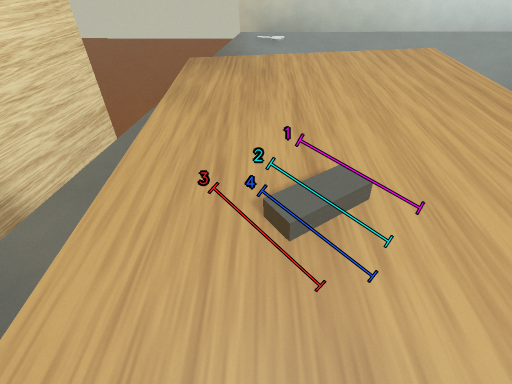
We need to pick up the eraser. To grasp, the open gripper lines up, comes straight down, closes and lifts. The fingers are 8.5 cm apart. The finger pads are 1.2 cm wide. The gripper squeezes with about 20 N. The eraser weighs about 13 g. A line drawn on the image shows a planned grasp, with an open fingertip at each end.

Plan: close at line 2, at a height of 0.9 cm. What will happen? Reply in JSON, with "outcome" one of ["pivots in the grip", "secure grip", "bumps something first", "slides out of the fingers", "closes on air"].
{"outcome": "secure grip"}

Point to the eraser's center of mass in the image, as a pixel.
[318, 198]
